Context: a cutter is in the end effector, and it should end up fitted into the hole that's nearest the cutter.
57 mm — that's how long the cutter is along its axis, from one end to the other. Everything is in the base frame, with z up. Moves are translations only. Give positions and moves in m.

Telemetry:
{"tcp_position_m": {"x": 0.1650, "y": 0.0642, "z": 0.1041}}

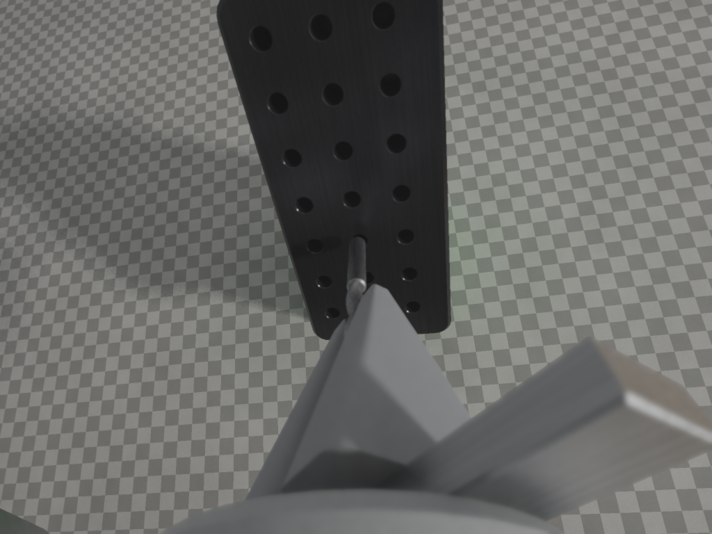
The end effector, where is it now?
{"x": 0.1650, "y": 0.0642, "z": 0.1041}
